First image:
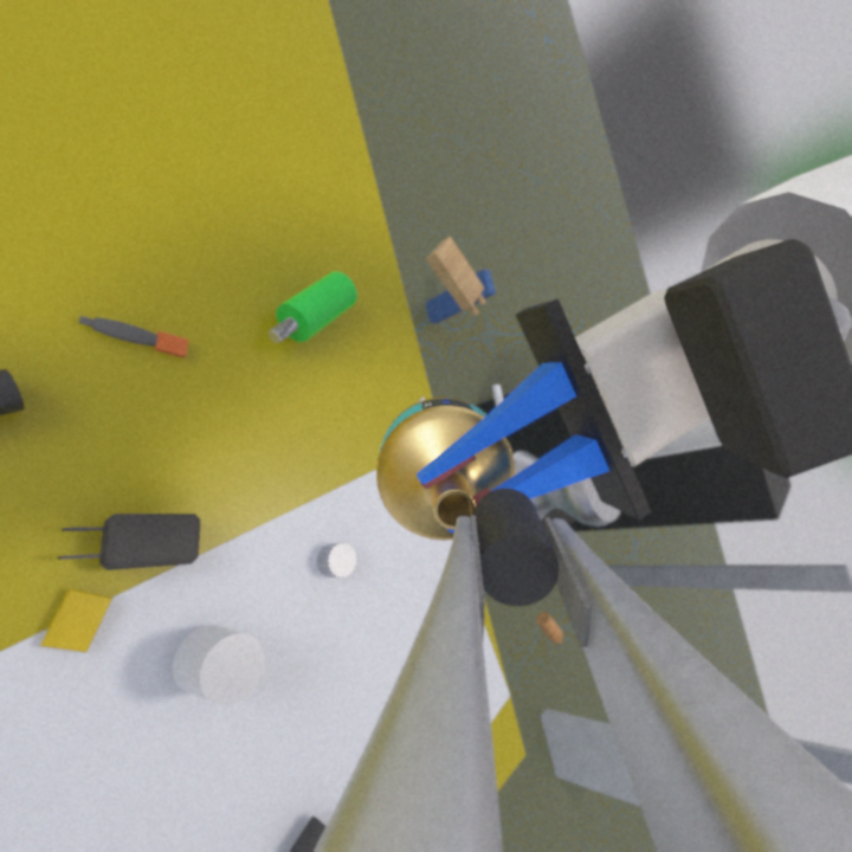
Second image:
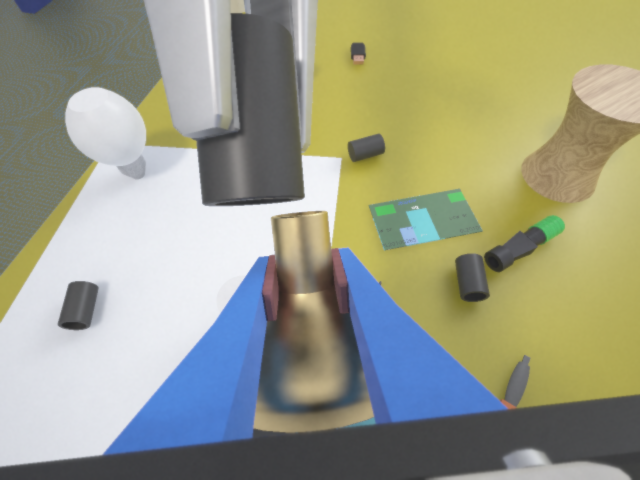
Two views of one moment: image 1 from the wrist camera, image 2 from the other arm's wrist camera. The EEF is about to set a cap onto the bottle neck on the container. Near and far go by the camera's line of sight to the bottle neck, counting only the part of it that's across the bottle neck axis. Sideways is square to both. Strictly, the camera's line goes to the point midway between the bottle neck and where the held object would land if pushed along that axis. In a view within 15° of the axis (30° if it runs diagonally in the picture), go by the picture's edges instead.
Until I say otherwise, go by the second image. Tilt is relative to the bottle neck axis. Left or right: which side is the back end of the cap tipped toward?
Right

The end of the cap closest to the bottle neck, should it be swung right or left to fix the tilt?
It should be swung right.

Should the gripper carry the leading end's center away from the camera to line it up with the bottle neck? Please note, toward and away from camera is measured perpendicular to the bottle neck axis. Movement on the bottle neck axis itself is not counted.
Yes

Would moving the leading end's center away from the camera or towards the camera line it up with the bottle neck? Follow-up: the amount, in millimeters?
12.4 mm away

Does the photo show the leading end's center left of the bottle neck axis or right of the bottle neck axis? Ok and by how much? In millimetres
9.2 mm left

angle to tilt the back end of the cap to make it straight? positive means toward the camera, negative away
+5°

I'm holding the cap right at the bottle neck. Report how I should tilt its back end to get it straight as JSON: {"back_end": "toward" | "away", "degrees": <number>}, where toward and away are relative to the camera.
{"back_end": "toward", "degrees": 5}
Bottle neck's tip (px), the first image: (454, 510)
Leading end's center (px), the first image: (504, 517)
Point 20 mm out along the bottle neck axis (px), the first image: (461, 538)
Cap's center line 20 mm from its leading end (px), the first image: (512, 549)
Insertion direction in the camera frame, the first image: [-0.05, -0.23, 0.97]
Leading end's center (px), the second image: (254, 202)
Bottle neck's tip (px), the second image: (299, 213)
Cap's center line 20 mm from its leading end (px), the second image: (246, 99)
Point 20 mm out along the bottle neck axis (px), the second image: (290, 126)
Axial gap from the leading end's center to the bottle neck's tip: 4.0 mm
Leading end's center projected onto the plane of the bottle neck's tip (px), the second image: (257, 222)
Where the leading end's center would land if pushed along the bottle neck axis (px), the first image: (502, 512)

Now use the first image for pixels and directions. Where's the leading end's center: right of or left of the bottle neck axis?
Right
